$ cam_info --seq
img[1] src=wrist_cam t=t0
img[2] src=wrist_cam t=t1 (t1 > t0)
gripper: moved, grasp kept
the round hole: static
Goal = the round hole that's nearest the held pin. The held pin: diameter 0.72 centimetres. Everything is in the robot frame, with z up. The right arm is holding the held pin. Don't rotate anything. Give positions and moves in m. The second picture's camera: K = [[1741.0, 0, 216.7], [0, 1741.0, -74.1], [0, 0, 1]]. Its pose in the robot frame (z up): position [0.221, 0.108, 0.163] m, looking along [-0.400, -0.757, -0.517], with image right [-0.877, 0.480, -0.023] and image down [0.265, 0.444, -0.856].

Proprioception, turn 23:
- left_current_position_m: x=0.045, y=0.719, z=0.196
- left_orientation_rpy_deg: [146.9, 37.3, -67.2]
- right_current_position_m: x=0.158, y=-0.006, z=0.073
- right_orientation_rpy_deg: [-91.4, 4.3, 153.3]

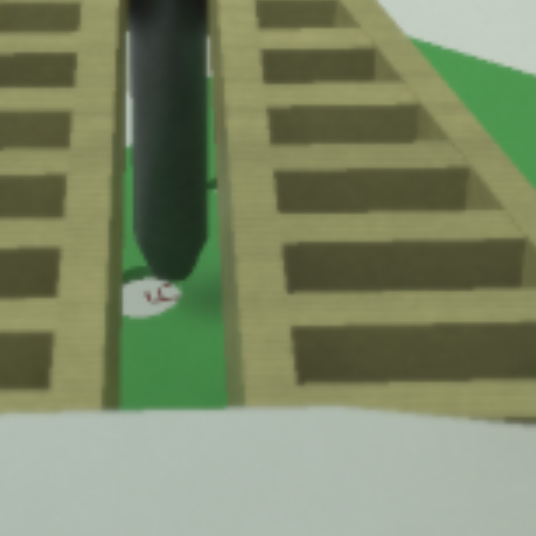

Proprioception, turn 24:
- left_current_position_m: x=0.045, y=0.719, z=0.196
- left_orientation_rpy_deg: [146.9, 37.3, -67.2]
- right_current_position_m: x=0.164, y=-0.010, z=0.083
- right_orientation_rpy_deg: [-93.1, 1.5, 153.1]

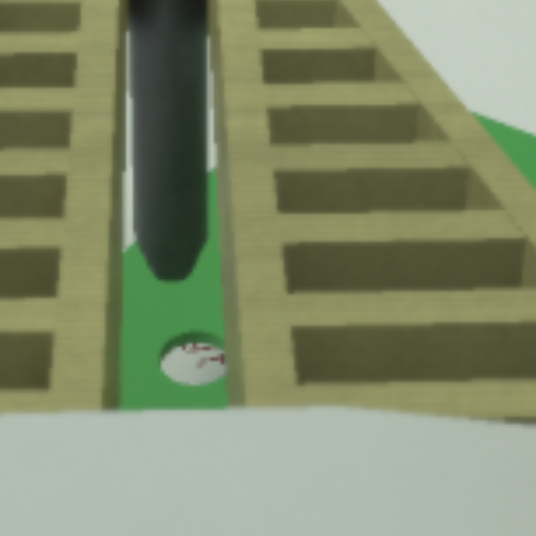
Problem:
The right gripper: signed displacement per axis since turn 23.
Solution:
x=0.006, y=-0.004, z=0.010
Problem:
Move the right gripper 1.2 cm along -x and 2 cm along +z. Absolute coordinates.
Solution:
x=0.152, y=-0.010, z=0.103
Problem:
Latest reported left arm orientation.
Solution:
[146.9, 37.3, -67.2]
